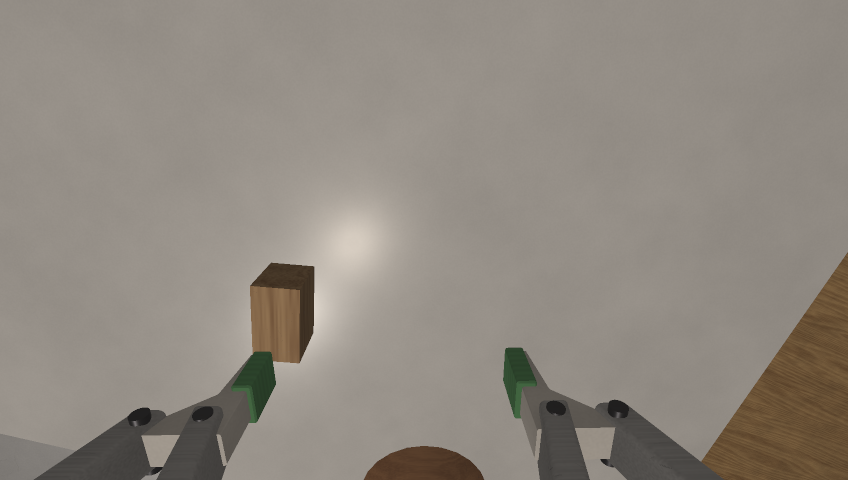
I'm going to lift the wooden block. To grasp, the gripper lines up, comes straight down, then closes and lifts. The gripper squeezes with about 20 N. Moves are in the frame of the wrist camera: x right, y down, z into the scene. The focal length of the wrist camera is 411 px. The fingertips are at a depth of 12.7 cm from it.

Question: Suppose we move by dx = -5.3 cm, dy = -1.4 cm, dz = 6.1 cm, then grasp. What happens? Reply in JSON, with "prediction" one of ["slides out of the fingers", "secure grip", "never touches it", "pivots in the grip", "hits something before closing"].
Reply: {"prediction": "secure grip"}

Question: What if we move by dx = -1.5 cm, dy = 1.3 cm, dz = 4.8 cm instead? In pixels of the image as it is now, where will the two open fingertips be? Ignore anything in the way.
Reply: (280, 362) and (447, 360)

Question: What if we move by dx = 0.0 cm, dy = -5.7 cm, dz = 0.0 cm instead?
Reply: (274, 183) and (503, 181)

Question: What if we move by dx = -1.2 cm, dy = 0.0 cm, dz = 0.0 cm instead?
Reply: (236, 367) and (465, 364)

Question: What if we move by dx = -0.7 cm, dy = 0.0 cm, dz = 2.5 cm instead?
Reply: (279, 346) and (471, 344)

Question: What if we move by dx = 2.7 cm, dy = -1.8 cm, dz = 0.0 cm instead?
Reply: (360, 310) and (589, 307)

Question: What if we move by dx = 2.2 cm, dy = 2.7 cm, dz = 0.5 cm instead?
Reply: (349, 446) and (570, 442)

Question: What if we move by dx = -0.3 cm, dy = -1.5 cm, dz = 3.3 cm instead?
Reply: (298, 302) and (480, 300)

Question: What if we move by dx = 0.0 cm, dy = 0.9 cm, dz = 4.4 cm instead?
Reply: (312, 356) and (483, 354)
